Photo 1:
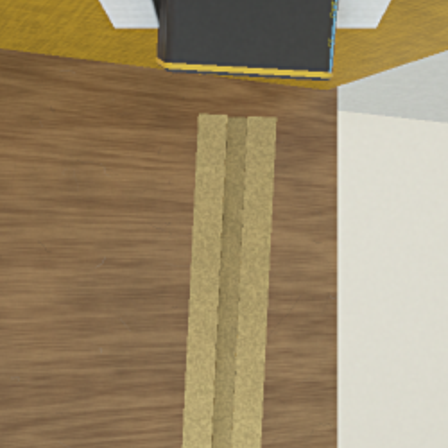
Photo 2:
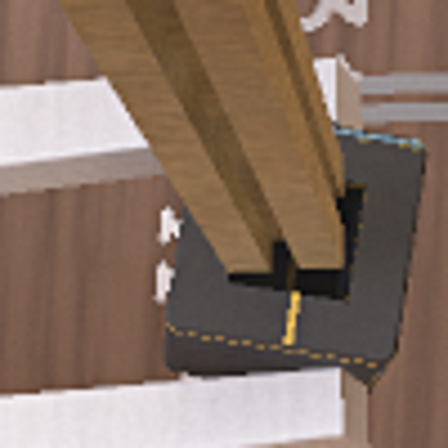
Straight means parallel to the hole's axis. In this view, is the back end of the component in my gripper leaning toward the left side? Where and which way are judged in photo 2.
Yes
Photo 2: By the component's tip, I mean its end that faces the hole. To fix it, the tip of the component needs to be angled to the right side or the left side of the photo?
It needs to be angled to the left side.
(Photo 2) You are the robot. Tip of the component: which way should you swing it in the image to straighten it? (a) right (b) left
b
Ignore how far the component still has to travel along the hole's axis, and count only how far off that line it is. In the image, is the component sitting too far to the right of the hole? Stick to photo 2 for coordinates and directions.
No
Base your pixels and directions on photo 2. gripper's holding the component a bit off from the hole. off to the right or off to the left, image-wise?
to the left
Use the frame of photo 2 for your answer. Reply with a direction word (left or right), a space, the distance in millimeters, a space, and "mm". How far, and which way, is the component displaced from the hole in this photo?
left 1.5 mm
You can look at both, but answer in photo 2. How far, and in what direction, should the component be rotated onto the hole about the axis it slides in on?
9 degrees clockwise
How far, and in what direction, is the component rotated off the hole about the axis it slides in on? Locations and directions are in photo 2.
9 degrees counterclockwise
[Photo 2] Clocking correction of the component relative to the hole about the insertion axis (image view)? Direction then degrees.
CW 9 deg
